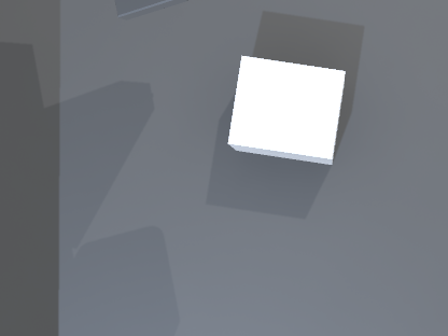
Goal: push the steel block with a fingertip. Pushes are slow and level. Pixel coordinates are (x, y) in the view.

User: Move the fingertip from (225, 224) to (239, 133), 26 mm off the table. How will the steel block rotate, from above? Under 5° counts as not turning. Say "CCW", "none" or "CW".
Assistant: CW
